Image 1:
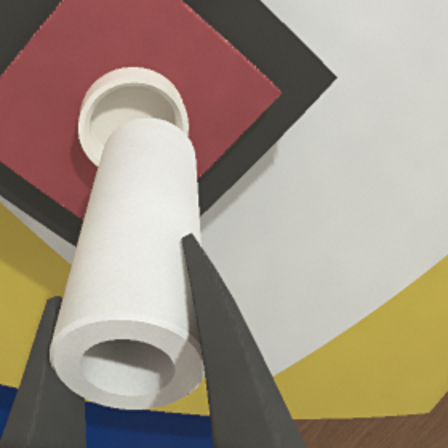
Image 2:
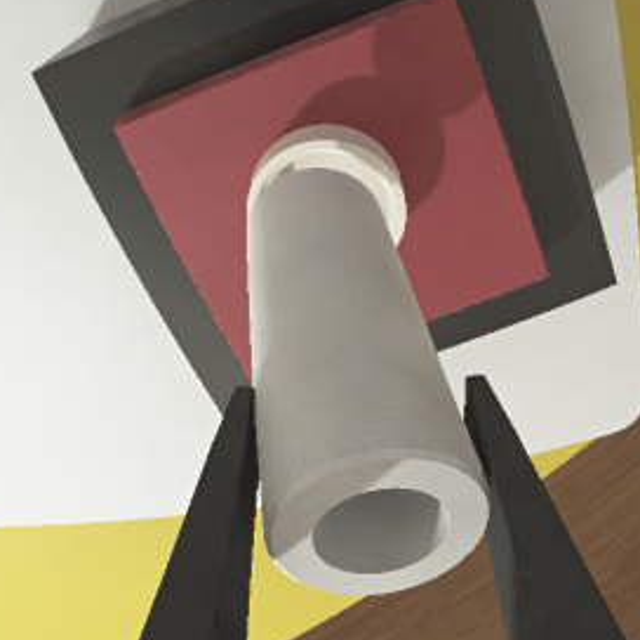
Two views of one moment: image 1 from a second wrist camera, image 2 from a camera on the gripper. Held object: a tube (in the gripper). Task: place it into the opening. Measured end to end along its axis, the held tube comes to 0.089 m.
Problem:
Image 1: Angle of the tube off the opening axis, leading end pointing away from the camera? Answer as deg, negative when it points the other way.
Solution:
-1

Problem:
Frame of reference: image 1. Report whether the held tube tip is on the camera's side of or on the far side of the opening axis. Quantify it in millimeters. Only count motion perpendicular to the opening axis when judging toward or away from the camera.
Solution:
far side, 3.9 mm

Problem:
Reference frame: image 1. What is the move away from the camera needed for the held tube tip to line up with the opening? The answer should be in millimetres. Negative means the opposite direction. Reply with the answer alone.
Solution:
-3.9

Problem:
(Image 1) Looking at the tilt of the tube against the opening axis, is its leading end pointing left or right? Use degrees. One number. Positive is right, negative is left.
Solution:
7

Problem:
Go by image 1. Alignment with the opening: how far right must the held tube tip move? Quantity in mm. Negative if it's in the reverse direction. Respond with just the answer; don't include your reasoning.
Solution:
-3.9

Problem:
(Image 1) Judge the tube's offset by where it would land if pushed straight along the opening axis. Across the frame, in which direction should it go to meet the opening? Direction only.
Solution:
left

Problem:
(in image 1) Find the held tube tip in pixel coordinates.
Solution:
(148, 160)

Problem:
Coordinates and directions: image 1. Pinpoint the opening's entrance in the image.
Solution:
(133, 129)

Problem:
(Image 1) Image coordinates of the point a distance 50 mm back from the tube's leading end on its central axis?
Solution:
(139, 252)

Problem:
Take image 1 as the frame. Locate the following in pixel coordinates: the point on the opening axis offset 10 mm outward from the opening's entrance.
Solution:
(134, 140)

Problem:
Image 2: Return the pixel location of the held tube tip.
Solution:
(315, 231)

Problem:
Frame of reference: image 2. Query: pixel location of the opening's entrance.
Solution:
(326, 215)

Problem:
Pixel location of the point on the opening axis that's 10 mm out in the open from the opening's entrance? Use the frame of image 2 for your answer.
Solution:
(325, 233)

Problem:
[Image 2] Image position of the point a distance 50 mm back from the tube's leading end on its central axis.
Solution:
(343, 365)

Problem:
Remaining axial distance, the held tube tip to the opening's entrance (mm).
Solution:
18.7 mm

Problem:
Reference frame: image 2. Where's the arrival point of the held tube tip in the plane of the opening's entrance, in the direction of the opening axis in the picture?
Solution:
(317, 197)

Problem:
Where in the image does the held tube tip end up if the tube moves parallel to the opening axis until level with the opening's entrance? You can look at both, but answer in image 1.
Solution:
(145, 137)
